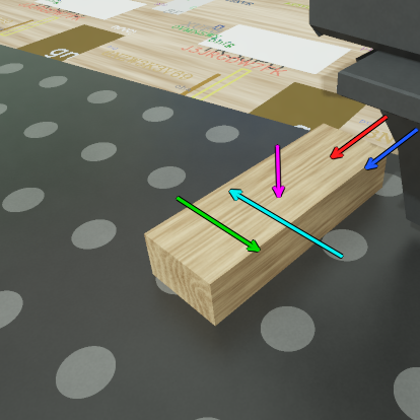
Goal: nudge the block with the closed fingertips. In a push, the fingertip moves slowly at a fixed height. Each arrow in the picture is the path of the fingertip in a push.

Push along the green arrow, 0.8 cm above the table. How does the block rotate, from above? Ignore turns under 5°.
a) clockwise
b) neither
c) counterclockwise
c
